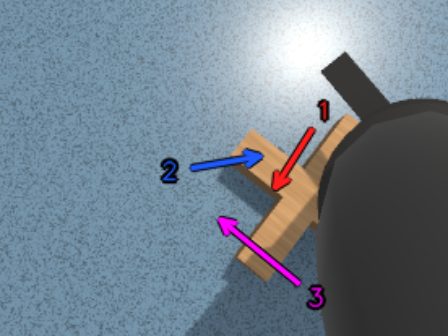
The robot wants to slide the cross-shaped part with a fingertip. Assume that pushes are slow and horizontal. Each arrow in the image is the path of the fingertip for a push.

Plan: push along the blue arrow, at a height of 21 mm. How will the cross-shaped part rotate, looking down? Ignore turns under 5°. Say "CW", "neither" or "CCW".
CW
